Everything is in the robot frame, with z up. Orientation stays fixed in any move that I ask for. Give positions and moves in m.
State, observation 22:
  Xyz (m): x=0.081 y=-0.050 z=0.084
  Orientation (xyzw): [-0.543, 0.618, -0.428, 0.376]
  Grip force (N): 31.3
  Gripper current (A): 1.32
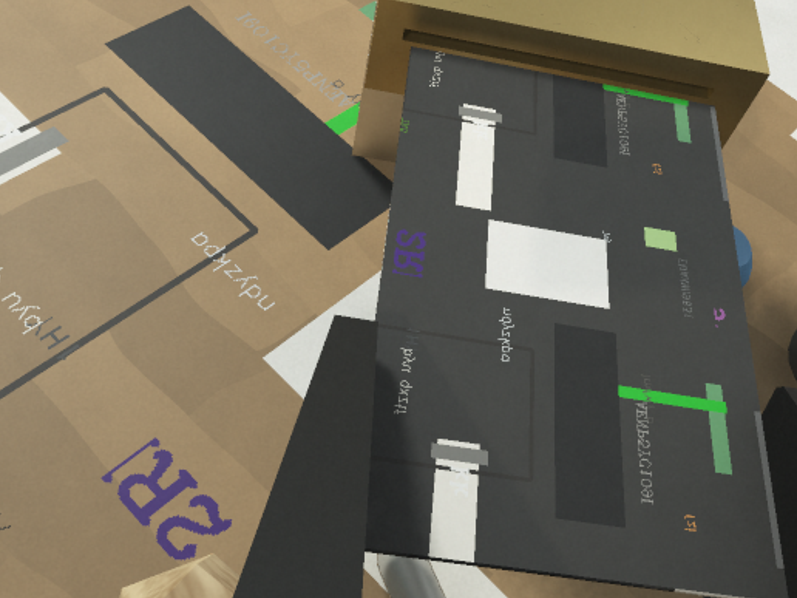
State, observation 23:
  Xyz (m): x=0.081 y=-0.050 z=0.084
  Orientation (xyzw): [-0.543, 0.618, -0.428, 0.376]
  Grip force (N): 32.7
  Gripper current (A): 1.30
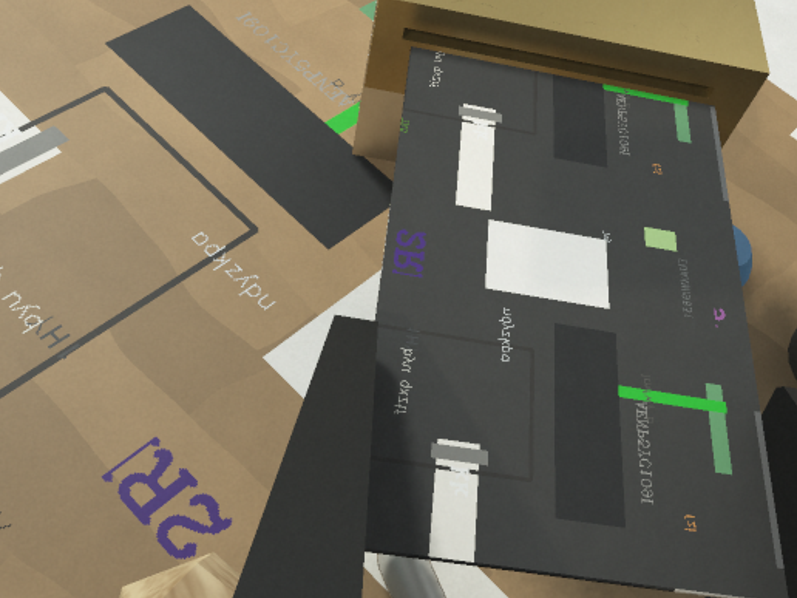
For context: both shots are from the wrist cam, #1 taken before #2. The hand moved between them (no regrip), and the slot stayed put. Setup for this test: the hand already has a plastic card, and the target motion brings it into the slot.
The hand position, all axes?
x=0.081 y=-0.050 z=0.084
